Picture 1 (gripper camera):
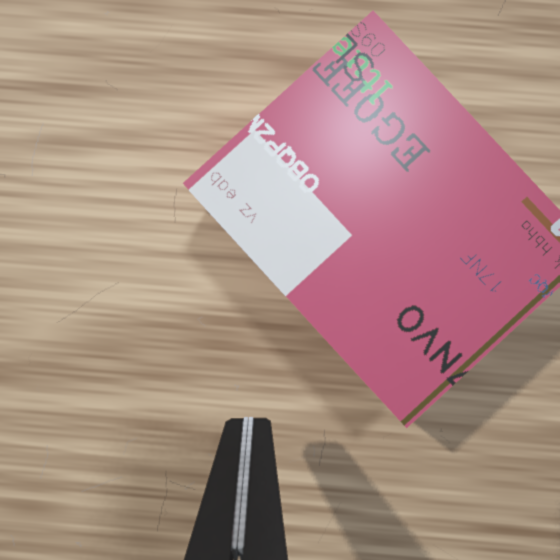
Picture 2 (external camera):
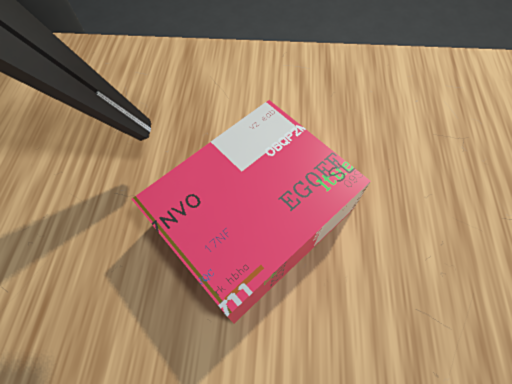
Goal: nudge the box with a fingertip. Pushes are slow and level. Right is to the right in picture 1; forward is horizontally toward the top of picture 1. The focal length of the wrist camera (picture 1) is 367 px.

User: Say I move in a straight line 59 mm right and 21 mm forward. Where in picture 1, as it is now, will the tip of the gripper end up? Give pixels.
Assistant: (450, 349)

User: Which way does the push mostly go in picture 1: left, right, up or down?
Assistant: right

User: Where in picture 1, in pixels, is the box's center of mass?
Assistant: (374, 226)

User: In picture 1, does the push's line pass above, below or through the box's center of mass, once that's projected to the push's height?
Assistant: Below it

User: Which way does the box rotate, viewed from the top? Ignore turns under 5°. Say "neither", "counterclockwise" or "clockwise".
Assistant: counterclockwise

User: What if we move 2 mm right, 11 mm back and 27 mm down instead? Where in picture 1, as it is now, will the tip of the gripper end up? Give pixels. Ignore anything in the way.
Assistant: (261, 426)

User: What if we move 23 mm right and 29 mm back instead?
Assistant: (329, 523)

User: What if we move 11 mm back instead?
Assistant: (249, 460)

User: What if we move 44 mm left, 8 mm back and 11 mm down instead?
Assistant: (114, 434)
